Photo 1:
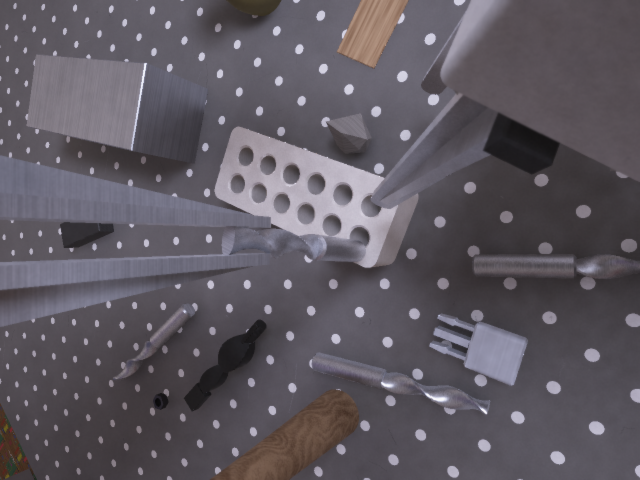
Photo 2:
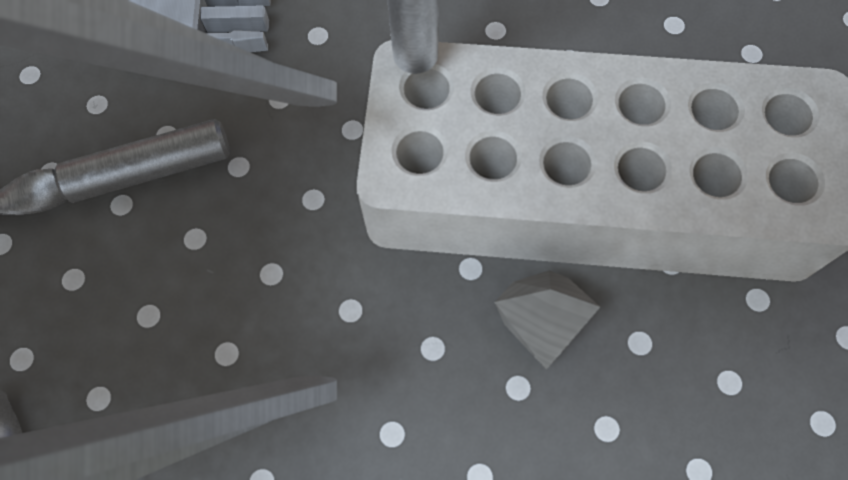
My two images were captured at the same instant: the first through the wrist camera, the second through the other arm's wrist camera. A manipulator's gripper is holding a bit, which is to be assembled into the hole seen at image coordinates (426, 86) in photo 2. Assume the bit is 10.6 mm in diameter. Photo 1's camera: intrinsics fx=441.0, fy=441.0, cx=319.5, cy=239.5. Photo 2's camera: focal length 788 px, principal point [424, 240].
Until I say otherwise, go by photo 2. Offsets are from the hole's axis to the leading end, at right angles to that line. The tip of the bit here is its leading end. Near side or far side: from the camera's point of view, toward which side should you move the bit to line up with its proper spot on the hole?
Near side
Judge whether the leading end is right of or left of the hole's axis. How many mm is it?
2.3 mm left
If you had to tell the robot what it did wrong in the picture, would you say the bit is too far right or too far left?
I'd say it's too far left.
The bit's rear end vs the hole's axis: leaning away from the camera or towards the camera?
Towards
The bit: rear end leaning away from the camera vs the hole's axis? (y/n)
No
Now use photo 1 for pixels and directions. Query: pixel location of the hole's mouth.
[358, 237]
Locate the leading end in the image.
[356, 251]
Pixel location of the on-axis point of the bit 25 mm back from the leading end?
[333, 249]
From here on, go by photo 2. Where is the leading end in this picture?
[415, 55]
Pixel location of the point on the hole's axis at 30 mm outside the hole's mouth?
[424, 6]
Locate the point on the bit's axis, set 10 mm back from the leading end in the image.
[414, 32]
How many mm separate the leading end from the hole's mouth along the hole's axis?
3.5 mm
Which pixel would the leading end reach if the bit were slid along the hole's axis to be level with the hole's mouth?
[416, 63]
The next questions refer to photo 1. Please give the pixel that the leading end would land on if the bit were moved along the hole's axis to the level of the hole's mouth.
[359, 251]
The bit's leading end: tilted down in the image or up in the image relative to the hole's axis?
Down
